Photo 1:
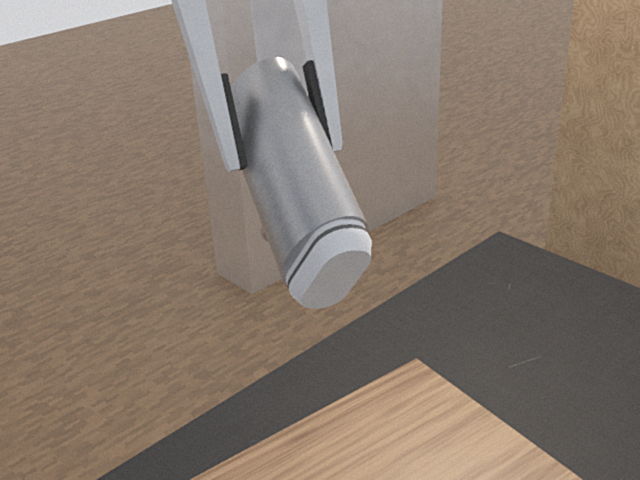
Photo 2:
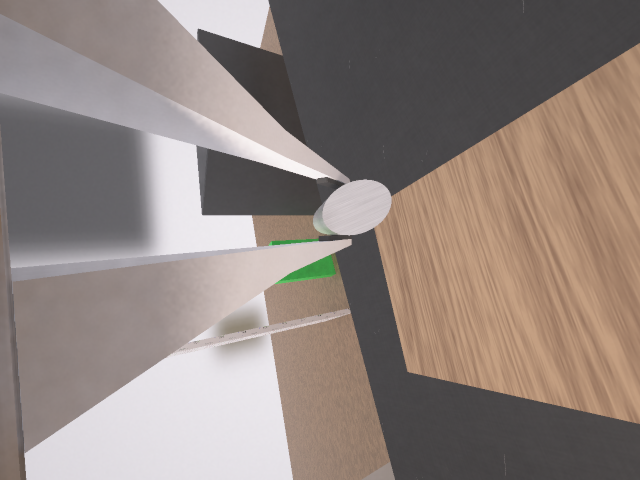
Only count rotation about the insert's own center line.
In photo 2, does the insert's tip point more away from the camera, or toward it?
Away

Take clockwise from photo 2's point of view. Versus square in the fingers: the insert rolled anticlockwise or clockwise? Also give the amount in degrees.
Anticlockwise, 21°

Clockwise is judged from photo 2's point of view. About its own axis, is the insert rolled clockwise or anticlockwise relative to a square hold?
Anticlockwise

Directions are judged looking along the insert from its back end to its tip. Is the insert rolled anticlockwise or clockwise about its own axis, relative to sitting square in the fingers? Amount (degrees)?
Anticlockwise, 21°

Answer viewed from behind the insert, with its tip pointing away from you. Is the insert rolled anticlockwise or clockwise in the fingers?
Anticlockwise

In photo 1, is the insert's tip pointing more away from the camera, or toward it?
Toward
